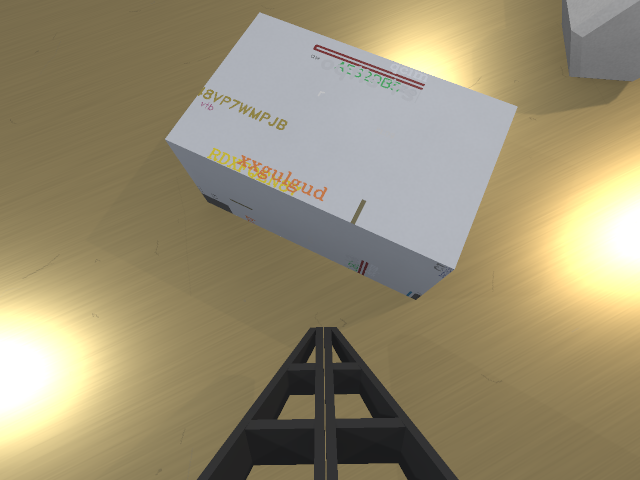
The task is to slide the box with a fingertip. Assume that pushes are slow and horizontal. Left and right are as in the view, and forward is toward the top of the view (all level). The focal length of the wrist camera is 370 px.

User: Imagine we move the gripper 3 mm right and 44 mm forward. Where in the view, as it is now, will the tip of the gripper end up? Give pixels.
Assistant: [334, 175]

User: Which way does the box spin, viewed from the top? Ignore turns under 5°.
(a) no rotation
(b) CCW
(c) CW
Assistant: a

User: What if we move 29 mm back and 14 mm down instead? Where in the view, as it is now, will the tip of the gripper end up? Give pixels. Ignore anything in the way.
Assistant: [324, 456]
